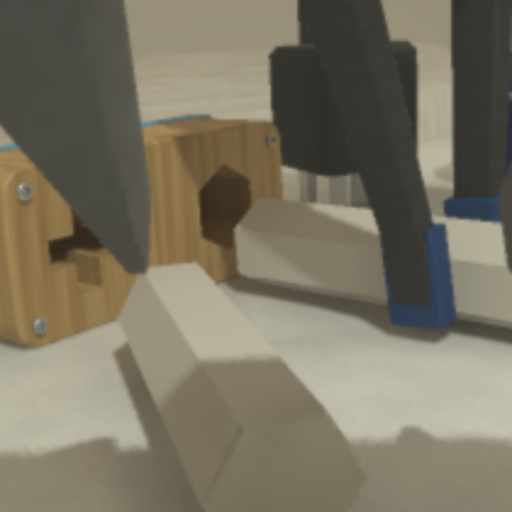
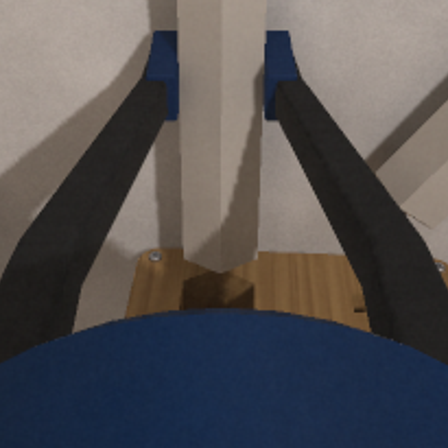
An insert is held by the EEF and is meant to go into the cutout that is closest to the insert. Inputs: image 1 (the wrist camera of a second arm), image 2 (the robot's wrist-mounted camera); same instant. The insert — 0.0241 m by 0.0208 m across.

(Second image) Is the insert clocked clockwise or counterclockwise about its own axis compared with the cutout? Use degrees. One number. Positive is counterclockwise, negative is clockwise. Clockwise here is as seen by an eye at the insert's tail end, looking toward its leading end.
3
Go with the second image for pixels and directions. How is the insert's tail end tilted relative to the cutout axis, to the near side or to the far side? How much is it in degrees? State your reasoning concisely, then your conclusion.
If it were straight, the insert would be seen about 49° from end-on
It's seen about 49° from end-on
Its tail end leans 49 - 49 = 0°
Answer: 0 degrees
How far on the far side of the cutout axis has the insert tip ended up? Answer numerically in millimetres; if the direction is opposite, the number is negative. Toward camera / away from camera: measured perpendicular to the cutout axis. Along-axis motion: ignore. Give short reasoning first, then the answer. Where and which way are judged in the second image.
The second image: leading end at (220, 246), cutout at (217, 297)
The first image: leading end at (260, 240), cutout at (226, 207)
Let g be the gap along the axis, d the offset away from the second image's camera, and s the offset to the right in the second image
s ≈ 0.7 mm
In the second image it looks 14.1 mm out along the axis: 0.71 g + 0.7 d = 14.1
In the first image it looks 7.8 mm across the axis (down is positive): 0.95 d + 0.31 s = 7.8
Solving: g = 12.0 mm, d = 8.0 mm
Answer: 8.0
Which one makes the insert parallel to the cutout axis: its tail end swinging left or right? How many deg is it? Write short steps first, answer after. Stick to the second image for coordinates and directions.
Leading end at (220, 246)
50 mm back along its center line: (221, 94)
If it were straight, that would be at (221, 94)
The difference has a component of 0.0 px right
At about 3.87 px/mm, that's 0.0 / 3.87 = 0.0 mm
Its tail end leans asin(0.0 / 50) = 0° that way
Answer: 0 degrees
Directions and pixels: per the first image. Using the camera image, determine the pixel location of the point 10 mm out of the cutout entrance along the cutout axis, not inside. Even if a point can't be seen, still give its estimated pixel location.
(253, 210)
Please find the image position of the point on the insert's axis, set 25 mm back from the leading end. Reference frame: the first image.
(336, 251)
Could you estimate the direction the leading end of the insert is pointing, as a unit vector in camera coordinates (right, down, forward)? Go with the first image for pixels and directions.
[-0.76, -0.13, 0.64]
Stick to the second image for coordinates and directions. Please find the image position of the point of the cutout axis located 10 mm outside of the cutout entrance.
(217, 270)
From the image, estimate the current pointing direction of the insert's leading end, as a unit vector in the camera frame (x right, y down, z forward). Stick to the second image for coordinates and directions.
[0.00, 0.90, 0.44]
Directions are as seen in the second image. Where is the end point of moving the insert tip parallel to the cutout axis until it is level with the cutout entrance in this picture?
(220, 277)
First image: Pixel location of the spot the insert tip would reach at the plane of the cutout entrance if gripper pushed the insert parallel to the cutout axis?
(227, 236)
